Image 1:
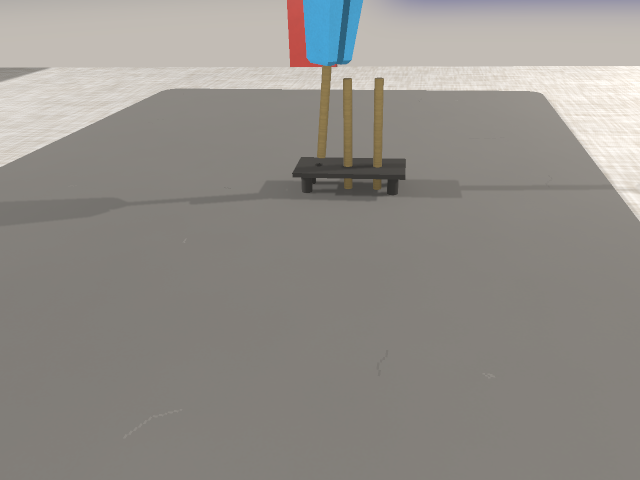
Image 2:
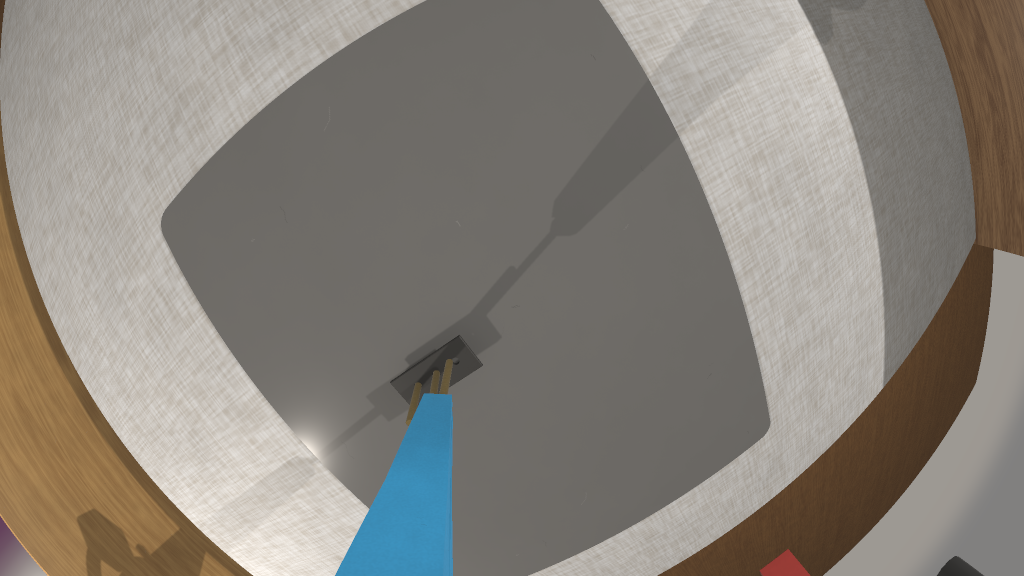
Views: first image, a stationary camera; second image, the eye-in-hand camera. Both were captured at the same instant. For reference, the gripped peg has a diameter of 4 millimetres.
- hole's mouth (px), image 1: (319, 164)
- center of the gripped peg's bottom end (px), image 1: (321, 157)
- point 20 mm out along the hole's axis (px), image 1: (317, 122)
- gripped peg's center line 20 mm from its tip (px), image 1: (324, 113)
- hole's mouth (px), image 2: (455, 361)
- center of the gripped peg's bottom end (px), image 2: (449, 362)
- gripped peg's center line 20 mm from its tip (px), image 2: (445, 381)
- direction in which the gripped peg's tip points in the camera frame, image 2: [-0.07, -0.32, 0.95]
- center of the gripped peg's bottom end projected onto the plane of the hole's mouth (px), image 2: (449, 358)
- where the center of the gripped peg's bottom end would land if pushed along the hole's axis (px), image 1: (321, 167)
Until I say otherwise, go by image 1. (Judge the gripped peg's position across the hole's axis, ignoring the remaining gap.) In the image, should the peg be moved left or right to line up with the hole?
Left
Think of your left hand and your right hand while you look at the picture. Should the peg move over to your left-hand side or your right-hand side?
It should move over to the left-hand side.
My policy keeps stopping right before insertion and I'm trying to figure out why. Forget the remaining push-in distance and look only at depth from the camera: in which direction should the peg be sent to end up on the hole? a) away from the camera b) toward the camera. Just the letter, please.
a
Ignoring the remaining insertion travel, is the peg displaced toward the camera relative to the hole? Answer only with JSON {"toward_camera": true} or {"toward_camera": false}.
{"toward_camera": true}
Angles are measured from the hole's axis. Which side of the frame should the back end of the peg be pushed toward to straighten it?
Left
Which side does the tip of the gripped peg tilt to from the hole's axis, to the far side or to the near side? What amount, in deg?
1 degree to the near side
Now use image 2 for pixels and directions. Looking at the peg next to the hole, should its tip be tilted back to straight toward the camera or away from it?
Its tip should be tilted back away from the camera.
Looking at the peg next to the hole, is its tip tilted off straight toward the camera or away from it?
Its tip is tilted off toward the camera.
